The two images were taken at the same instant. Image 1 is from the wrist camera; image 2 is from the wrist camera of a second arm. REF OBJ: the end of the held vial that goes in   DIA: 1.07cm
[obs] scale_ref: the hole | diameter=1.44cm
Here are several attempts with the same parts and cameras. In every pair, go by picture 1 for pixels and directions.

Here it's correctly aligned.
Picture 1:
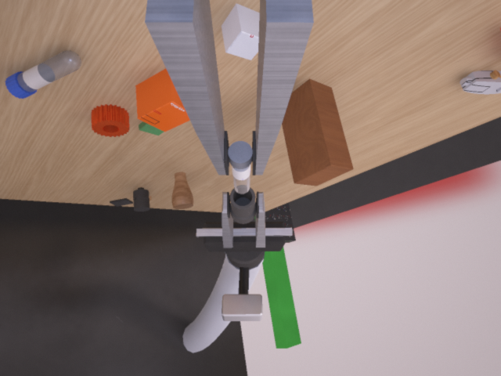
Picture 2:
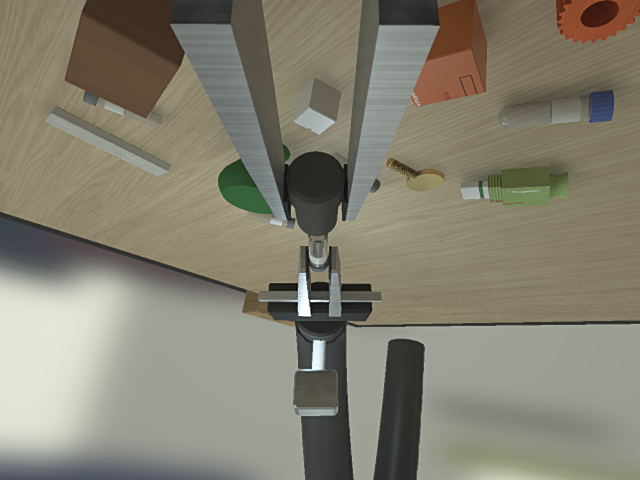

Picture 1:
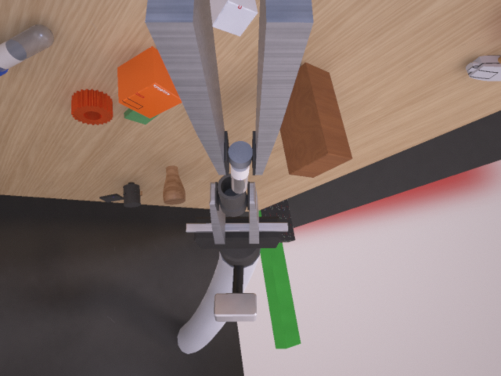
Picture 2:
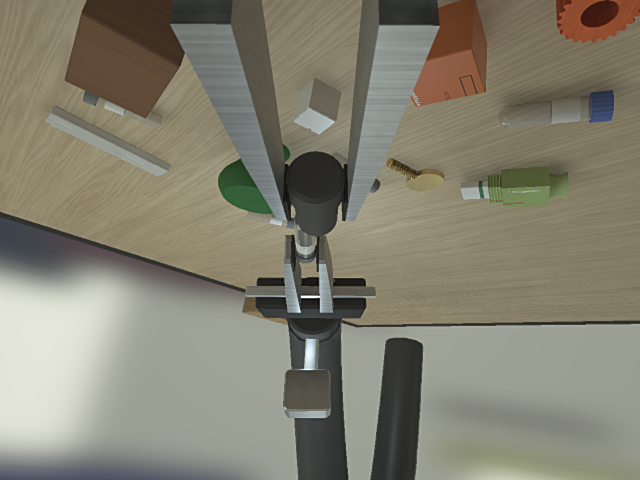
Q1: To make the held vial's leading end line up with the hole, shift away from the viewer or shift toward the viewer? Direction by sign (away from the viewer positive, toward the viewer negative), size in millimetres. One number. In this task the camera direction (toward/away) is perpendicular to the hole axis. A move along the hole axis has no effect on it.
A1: 1

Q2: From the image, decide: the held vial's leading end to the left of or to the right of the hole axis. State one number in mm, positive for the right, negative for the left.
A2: 5

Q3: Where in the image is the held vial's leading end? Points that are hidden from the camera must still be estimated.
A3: (239,186)

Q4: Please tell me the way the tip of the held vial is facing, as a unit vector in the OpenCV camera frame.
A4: [-0.05, 0.33, 0.94]

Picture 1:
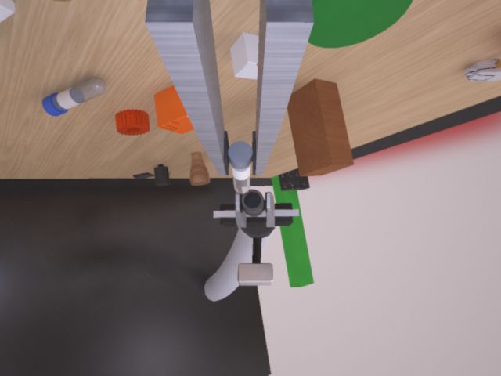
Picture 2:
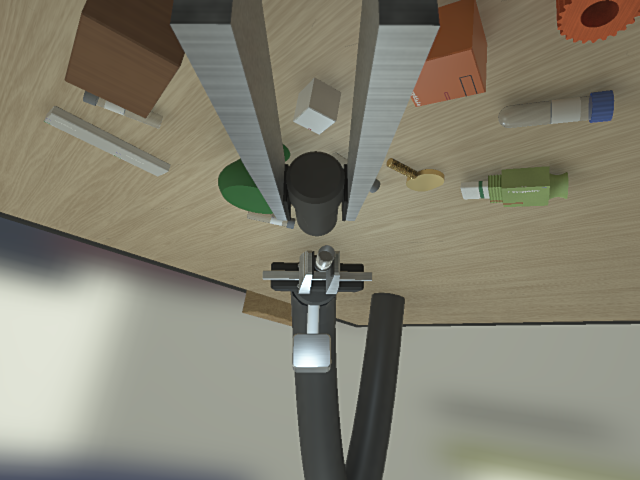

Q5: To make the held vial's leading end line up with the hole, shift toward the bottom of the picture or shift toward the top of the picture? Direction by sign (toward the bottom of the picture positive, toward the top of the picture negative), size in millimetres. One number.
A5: 1

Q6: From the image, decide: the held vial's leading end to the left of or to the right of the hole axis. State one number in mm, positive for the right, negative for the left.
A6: -5

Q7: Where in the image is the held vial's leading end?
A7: (242,186)

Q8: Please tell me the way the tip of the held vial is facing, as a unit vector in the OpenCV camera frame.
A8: [-0.02, 0.33, 0.94]

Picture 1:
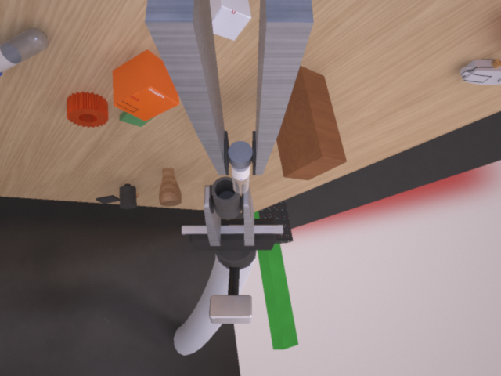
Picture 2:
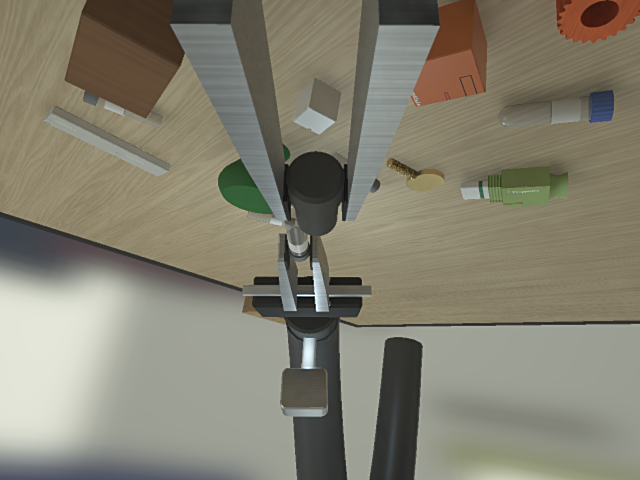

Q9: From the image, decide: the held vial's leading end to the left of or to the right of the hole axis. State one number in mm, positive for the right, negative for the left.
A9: 11

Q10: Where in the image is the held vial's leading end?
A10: (240,187)

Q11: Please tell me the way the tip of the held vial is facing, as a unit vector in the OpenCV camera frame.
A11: [-0.03, 0.33, 0.94]

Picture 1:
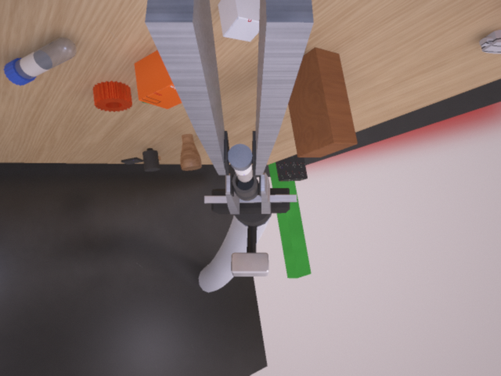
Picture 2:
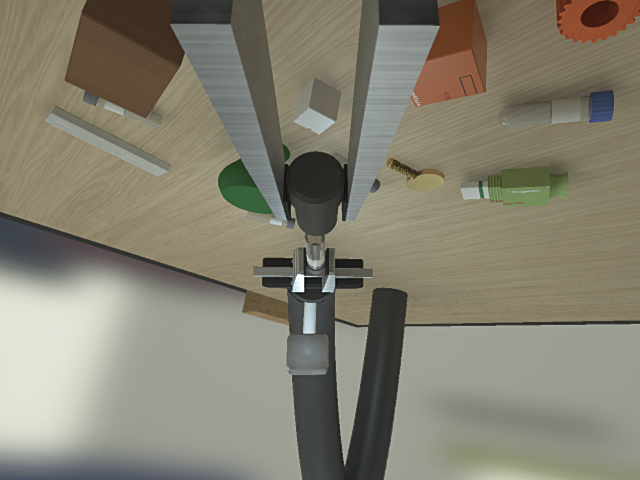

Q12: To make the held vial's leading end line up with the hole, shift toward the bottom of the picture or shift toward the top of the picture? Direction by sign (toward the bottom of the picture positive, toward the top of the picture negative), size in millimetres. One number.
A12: 0

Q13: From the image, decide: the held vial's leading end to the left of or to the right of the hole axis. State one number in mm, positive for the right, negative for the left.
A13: 2

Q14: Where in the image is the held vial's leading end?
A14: (244,174)

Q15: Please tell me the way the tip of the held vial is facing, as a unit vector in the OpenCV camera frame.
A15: [0.02, 0.14, 0.99]

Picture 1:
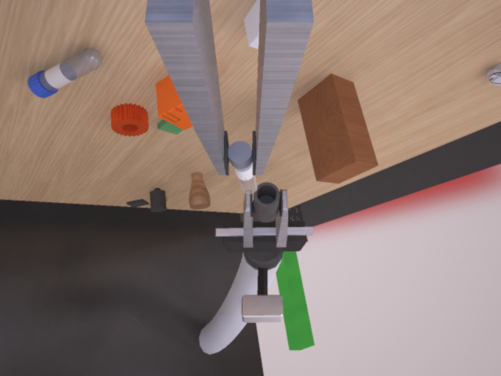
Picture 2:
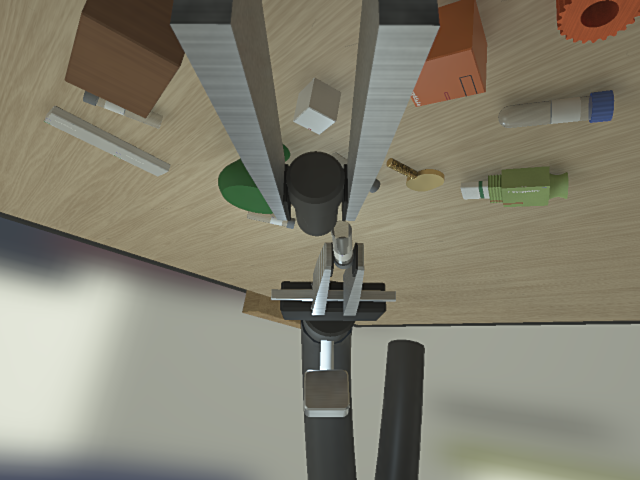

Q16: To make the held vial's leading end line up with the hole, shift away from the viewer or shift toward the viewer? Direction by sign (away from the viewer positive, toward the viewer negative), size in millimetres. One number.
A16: 0

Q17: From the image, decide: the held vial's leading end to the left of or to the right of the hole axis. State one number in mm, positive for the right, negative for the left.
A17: -12

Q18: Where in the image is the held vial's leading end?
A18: (249,187)

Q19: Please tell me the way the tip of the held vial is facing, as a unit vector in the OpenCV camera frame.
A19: [0.08, 0.34, 0.94]
